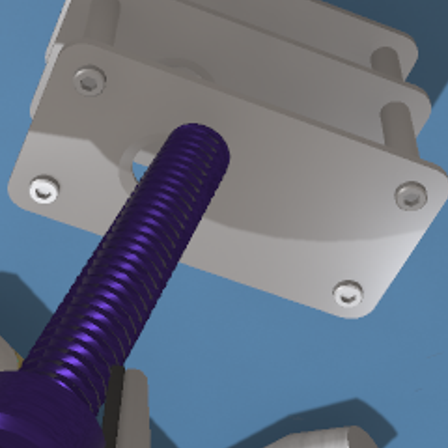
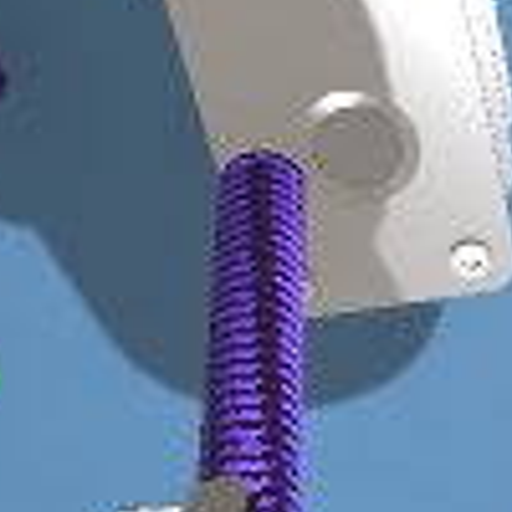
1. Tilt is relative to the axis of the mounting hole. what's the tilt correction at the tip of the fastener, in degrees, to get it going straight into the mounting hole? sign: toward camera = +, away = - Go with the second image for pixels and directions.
-13°

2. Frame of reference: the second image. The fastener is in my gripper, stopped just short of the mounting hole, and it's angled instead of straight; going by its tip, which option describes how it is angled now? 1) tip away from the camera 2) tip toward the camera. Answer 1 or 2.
2

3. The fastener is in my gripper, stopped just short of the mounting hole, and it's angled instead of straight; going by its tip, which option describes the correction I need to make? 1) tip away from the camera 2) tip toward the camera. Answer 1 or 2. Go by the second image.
1

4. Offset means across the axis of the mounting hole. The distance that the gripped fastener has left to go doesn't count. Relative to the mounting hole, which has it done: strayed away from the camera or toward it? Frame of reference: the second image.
away

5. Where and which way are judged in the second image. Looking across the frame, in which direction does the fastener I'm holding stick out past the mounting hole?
To the left.

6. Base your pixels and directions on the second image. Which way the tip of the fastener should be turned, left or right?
It should be turned to the right.

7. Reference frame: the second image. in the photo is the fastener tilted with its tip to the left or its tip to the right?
left

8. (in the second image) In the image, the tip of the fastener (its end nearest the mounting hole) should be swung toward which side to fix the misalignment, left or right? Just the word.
right
